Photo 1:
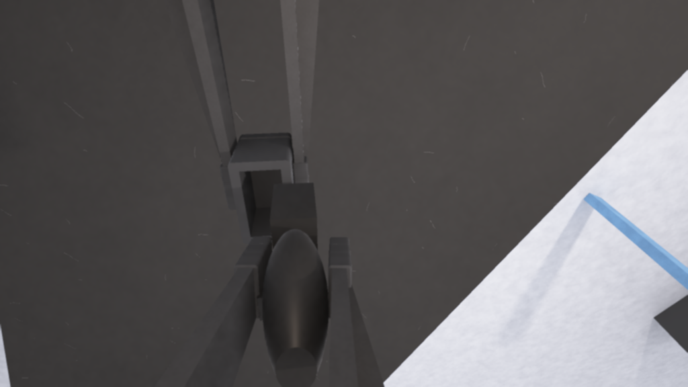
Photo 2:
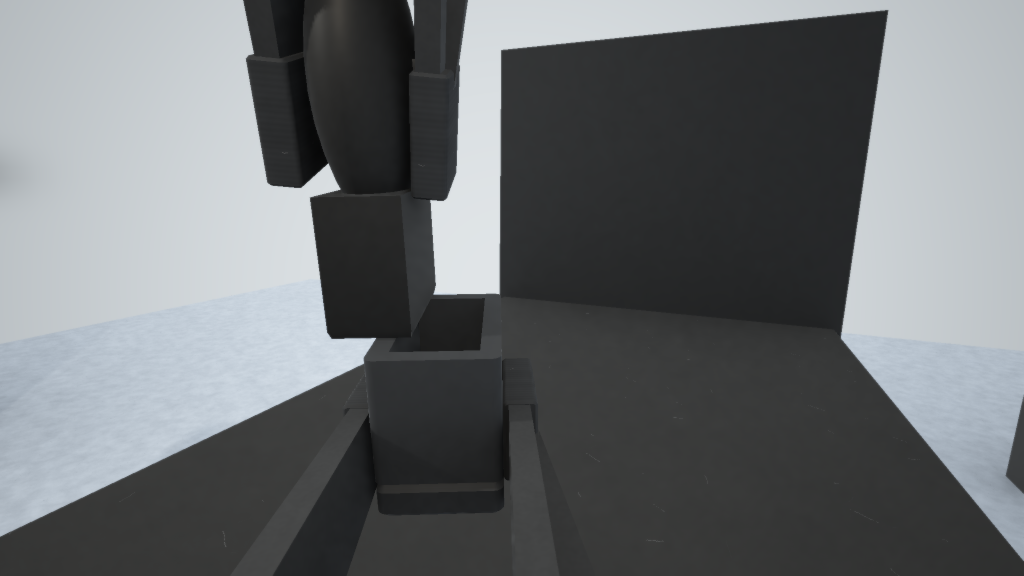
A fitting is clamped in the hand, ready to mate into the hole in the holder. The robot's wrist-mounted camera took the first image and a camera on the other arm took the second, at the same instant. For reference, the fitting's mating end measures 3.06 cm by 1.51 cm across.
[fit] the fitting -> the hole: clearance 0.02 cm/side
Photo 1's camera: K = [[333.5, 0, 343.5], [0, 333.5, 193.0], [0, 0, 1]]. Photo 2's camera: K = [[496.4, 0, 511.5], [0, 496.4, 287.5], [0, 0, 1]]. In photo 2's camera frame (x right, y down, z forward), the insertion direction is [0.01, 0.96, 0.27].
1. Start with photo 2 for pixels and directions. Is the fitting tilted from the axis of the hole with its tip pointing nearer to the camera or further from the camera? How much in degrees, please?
0 deg

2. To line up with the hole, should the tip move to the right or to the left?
right

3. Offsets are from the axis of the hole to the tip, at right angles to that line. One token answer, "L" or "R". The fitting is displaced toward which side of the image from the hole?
L

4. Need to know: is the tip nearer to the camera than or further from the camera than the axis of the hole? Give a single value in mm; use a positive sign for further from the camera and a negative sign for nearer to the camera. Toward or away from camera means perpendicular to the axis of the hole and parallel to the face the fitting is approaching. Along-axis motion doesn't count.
+7.2

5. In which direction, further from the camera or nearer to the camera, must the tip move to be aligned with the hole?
nearer

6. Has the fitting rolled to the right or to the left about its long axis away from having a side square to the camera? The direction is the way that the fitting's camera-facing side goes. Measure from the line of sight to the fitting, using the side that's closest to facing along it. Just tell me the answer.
left

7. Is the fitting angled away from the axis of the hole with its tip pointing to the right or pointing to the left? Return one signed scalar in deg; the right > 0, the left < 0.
+1

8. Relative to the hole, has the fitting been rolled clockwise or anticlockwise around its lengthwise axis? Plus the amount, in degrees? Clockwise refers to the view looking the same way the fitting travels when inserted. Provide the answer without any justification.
1 deg clockwise

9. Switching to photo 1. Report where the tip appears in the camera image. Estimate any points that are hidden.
(295, 214)

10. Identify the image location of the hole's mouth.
(264, 205)

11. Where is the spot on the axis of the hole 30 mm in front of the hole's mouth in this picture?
(257, 254)

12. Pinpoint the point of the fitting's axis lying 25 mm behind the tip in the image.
(295, 254)

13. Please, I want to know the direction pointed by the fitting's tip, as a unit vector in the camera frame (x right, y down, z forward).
[-0.13, -0.50, 0.86]

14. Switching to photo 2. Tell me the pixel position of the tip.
(389, 312)

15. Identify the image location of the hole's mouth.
(444, 321)

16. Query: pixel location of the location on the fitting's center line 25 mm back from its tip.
(378, 191)

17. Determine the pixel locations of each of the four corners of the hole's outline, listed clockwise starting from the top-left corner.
(417, 299), (484, 298), (480, 350), (388, 352)

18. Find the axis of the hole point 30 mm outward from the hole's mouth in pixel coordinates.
(436, 167)

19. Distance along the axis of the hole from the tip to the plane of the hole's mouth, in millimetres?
0.3 mm

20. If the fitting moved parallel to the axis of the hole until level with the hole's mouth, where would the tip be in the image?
(389, 313)

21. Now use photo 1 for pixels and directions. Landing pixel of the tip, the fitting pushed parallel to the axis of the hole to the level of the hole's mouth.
(295, 213)

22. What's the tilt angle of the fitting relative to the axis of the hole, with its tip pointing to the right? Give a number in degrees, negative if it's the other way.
0
